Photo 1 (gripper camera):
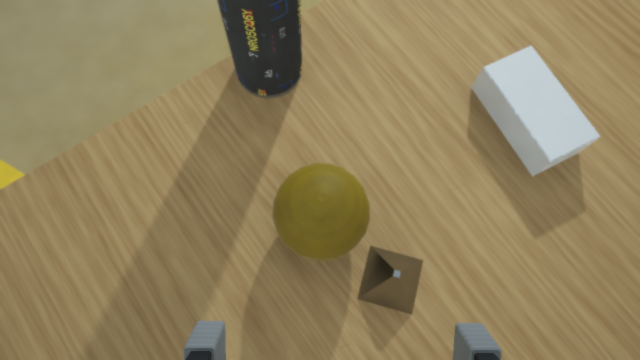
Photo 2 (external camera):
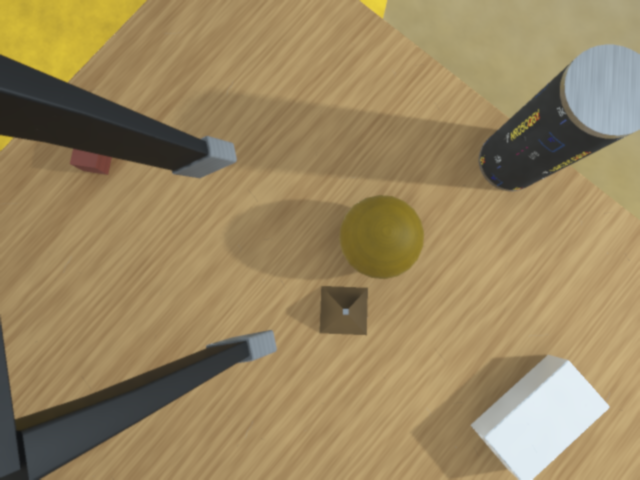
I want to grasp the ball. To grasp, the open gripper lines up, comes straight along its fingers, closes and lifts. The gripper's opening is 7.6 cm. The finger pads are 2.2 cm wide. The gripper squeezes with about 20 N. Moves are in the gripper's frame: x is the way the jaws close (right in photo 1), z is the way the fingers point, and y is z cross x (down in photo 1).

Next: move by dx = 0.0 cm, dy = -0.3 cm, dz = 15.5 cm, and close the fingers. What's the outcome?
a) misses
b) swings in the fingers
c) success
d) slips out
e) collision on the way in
c

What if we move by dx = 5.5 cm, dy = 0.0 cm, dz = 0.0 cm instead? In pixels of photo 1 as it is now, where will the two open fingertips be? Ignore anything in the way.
(390, 355) and (614, 357)

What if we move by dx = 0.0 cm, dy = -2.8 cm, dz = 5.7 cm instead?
(248, 226) and (419, 228)
